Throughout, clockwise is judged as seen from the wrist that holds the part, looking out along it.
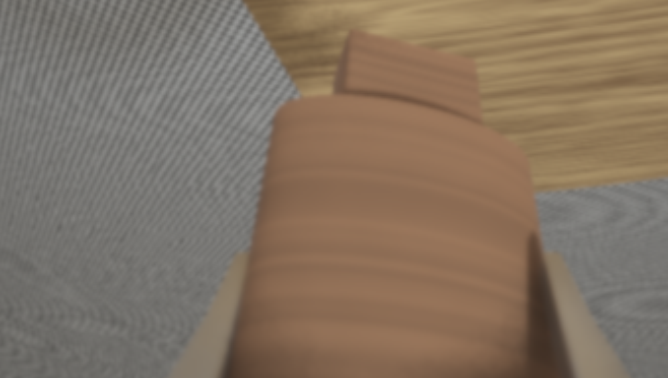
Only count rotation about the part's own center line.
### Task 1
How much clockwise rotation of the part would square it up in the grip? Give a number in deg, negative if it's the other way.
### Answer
-17

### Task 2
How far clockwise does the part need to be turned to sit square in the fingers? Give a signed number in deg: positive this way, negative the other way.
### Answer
-17
